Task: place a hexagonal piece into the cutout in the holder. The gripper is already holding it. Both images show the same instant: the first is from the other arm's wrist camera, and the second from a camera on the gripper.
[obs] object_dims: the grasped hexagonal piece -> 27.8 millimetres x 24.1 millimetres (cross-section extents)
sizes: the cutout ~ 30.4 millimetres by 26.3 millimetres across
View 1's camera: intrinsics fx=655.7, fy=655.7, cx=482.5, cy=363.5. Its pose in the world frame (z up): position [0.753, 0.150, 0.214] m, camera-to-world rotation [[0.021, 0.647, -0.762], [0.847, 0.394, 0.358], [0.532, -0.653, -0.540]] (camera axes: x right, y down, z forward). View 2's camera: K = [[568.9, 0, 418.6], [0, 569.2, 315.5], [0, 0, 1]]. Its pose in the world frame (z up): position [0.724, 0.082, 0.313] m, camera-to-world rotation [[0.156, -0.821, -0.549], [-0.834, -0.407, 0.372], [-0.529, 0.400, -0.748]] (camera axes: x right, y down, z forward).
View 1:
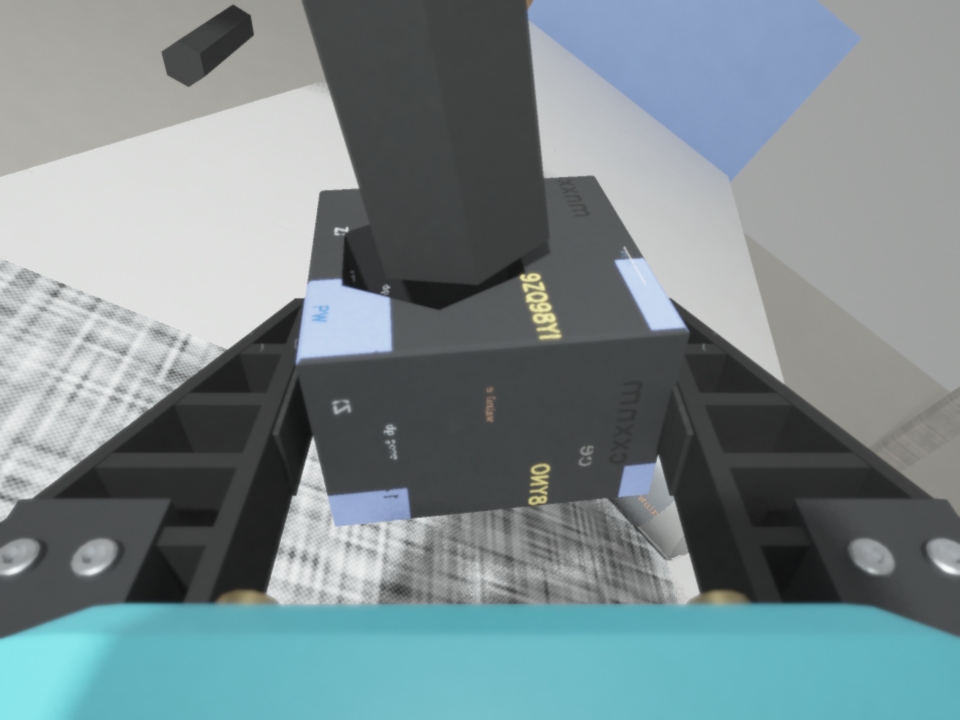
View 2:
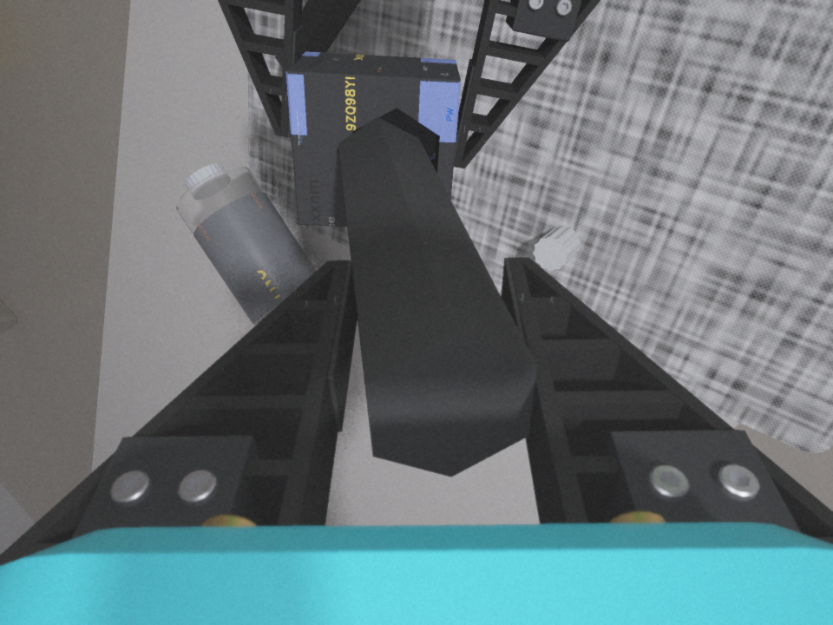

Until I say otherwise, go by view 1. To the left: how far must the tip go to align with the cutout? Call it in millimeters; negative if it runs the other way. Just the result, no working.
4.5
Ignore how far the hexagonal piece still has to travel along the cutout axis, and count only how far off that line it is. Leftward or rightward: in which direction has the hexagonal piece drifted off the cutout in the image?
Rightward
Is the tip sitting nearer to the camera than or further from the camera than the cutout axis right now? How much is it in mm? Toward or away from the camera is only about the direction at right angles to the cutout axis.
1.4 mm further
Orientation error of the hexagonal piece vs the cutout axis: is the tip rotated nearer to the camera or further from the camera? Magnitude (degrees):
1.2 deg further
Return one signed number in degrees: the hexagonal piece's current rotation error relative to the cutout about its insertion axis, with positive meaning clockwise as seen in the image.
-4.0
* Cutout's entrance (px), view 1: x=431, y=252
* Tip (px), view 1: x=460, y=234
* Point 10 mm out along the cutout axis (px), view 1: x=427, y=190
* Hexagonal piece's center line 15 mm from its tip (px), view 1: x=440, y=139
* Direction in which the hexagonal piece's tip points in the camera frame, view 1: [0.15, 0.73, 0.66]
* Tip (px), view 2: x=380, y=163
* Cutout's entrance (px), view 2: x=395, y=158
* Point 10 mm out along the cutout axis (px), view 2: x=394, y=169
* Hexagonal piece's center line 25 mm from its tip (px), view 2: x=389, y=193
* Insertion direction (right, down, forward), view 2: [0.01, -0.56, 0.83]
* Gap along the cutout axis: 2.0 mm
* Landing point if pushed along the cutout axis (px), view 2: x=380, y=161
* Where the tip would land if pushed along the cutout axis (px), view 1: x=460, y=246
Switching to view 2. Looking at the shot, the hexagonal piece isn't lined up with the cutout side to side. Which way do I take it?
Right
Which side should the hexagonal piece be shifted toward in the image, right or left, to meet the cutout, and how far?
Right, 4.4 mm
